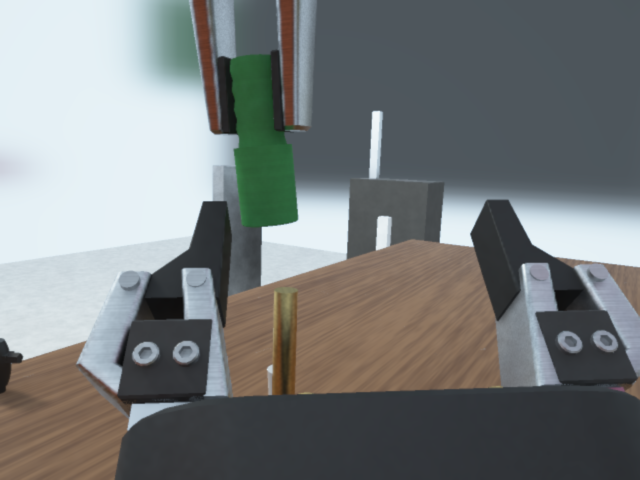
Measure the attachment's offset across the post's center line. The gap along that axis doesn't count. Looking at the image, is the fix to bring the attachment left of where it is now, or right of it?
The fix is to bring it right.
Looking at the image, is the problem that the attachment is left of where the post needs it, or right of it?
It's left of it.
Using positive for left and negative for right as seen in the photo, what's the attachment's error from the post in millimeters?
+5 mm
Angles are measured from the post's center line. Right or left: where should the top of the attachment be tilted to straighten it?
right
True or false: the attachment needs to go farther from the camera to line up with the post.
False
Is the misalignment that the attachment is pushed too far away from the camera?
Yes
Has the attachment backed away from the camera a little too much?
Yes
